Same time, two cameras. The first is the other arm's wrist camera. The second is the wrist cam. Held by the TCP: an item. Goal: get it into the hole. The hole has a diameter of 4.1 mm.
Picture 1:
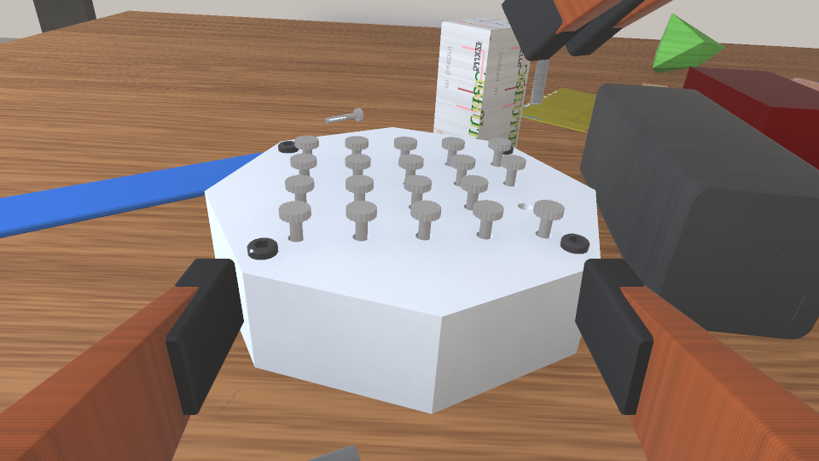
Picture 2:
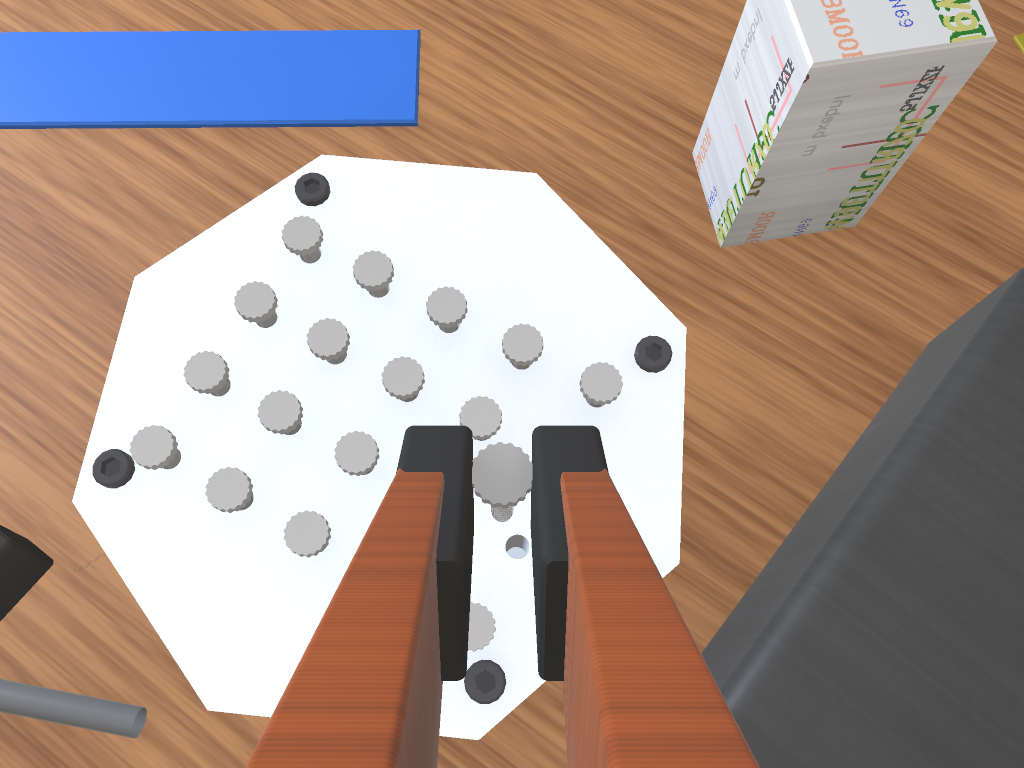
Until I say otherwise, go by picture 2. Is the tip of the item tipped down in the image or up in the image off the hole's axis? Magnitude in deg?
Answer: 0°
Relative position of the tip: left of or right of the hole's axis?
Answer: Left
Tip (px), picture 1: [536, 102]
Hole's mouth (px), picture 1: [525, 206]
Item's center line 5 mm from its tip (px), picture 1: [539, 82]
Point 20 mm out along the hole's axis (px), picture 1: [537, 136]
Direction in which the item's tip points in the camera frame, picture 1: [-0.05, 0.87, 0.49]
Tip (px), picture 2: [502, 511]
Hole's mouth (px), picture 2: [517, 546]
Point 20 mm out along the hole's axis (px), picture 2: [519, 525]
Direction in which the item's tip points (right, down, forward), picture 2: [0.00, 0.35, 0.94]
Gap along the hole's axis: 28.9 mm
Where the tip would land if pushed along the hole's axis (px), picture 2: [502, 544]
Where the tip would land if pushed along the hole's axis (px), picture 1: [517, 208]
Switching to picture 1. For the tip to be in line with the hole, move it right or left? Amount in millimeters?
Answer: Right, 1.9 mm
